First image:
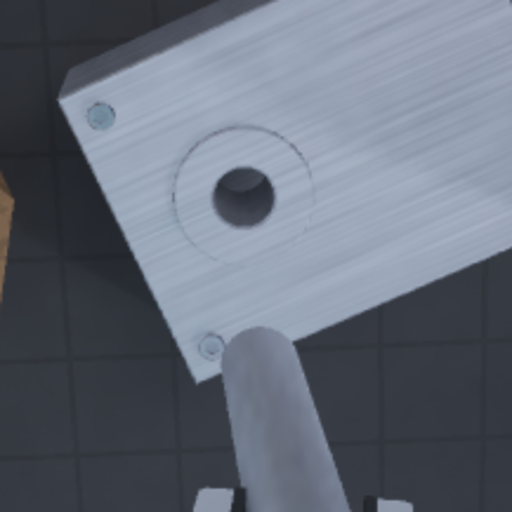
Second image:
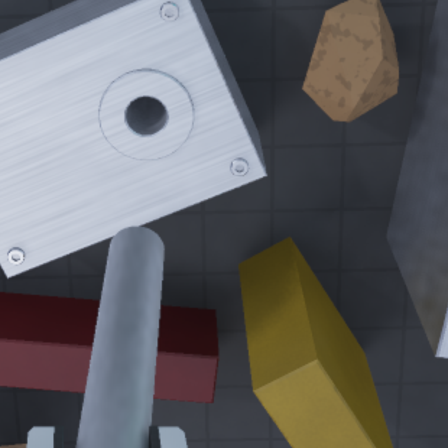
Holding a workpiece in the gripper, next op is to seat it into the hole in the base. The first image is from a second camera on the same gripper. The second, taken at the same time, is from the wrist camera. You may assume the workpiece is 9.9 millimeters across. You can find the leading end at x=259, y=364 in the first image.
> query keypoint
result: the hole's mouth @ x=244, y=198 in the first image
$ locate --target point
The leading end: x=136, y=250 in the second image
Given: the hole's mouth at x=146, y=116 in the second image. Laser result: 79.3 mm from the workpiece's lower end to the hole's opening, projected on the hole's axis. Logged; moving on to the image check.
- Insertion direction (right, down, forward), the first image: [-0.03, -0.35, 0.93]

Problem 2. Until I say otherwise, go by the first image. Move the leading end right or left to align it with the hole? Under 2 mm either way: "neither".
neither

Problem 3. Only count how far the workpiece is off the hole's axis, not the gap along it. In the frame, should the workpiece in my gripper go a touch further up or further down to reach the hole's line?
up

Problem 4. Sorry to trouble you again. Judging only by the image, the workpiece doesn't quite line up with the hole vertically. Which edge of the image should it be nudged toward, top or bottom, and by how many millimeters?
Top, 3.4 mm
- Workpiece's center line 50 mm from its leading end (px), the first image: x=292, y=495
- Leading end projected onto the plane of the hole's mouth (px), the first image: x=242, y=217
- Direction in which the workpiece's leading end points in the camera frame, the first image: [-0.06, -0.30, 0.95]
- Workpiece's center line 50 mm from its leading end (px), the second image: x=114, y=433

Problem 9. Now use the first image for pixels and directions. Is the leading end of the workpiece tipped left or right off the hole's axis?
Left

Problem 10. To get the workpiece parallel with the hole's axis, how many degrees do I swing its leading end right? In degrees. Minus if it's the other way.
2
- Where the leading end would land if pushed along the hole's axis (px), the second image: x=147, y=103

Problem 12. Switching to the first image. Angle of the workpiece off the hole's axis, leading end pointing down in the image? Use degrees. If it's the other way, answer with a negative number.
3

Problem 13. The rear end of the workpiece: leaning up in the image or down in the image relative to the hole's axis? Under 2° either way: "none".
Up
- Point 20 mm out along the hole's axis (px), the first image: x=247, y=226
